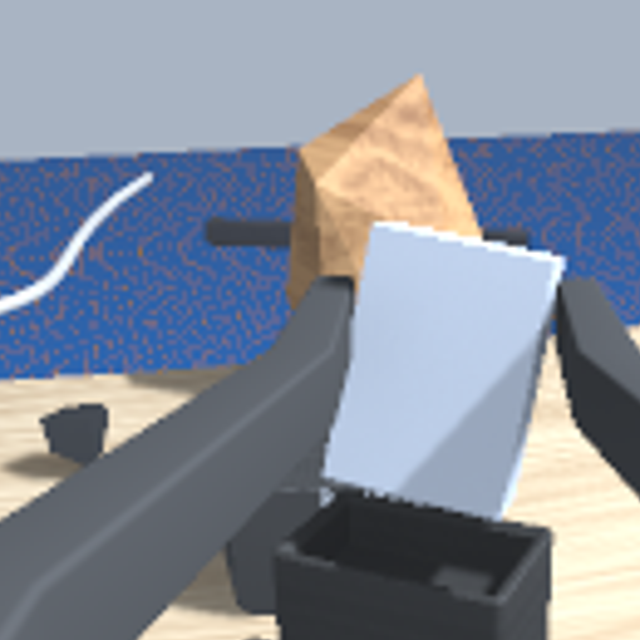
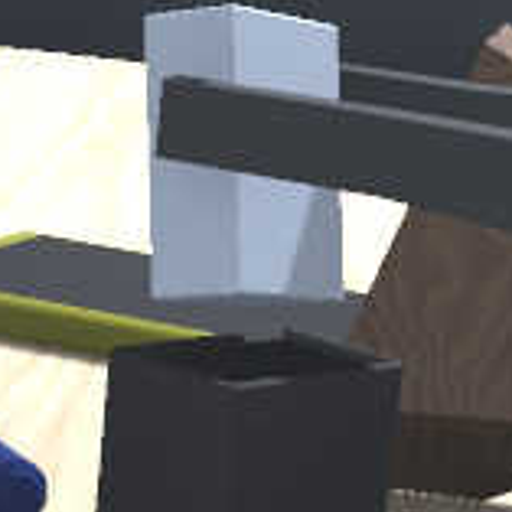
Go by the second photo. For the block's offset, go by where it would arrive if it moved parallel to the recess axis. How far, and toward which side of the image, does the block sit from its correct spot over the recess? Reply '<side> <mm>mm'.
left 1.9mm
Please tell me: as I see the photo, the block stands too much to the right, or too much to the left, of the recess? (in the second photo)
Too much to the left
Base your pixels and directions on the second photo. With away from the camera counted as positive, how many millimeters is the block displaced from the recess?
1.4 mm
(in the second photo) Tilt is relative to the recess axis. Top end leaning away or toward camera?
away
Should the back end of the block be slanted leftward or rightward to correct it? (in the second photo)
It should be slanted rightward.
